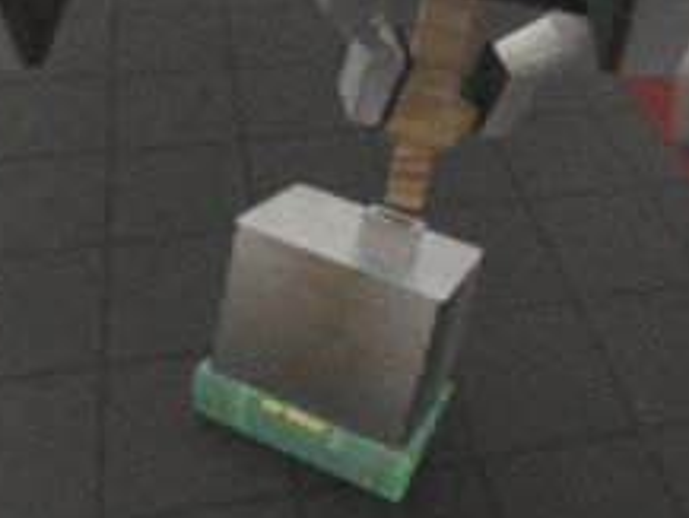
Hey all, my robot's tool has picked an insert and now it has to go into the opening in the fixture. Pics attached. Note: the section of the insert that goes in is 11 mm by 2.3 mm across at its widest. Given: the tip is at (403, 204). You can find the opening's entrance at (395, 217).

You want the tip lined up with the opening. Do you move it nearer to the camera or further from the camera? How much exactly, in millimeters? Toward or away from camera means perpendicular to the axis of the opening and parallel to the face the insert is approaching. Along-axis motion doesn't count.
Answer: Can't tell exactly from this view: somewhere between 9 mm nearer and 2 mm further. I'd look again from closer, or from another side.
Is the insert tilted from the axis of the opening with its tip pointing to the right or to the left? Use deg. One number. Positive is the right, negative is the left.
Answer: 1
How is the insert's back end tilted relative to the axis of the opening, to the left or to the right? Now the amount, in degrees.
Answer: 1° left
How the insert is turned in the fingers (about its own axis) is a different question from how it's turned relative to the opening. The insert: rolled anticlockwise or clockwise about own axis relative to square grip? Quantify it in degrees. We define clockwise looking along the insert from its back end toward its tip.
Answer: Hard to tell from this view: somewhere between 30° clockwise and 10° anticlockwise. I'd look again from closer, or from another side.
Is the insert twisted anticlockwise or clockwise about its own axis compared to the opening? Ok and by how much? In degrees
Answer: Hard to tell from this view: probably between 2° anticlockwise and 43° anticlockwise. I'd look again from closer, or from another side.
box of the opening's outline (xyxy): [375, 210, 415, 225]
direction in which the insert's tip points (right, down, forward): [-0.21, 0.95, 0.24]
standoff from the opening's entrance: 3 mm
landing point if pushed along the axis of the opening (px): (400, 214)
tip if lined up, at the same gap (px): (397, 208)
